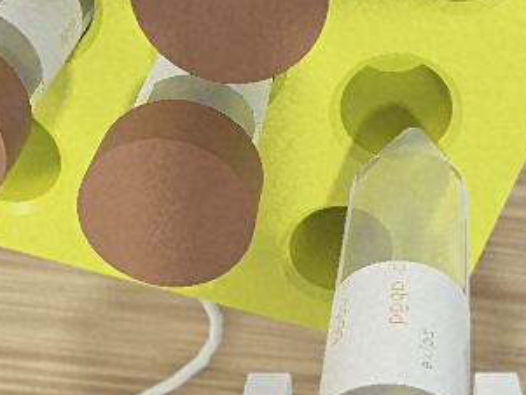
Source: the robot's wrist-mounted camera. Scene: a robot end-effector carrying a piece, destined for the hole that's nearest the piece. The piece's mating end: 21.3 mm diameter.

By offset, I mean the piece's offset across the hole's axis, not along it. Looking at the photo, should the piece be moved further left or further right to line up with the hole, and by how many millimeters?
Further left, 3.2 mm
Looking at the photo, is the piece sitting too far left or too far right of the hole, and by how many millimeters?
Too far right, 3.2 mm
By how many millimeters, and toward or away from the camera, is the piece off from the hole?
3.5 mm away from the camera.
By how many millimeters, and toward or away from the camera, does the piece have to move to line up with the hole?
3.5 mm toward the camera.
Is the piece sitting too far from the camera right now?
Yes
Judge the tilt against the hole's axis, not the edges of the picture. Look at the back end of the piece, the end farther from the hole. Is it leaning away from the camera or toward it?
Away
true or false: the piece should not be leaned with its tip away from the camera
false
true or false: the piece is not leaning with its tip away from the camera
true
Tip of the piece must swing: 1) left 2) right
1
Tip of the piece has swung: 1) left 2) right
2
